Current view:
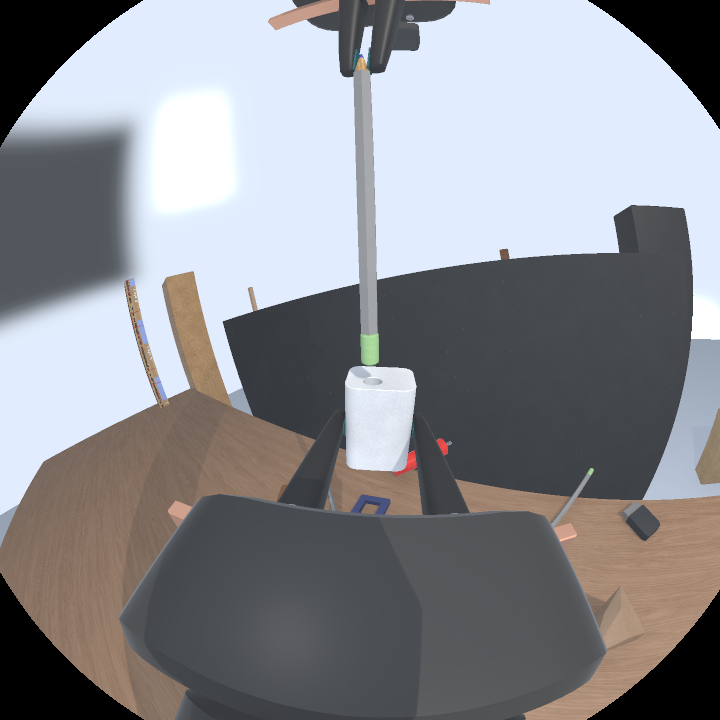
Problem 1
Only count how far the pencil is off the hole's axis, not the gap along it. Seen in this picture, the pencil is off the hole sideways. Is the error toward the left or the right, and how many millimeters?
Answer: Toward the left, 1.3 mm
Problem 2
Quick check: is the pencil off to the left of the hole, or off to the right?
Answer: It's off to the left.
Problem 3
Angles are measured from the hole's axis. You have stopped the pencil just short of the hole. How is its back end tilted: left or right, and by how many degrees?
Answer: Left, 3°
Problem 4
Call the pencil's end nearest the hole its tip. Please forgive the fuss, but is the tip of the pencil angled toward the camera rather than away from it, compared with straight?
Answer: No
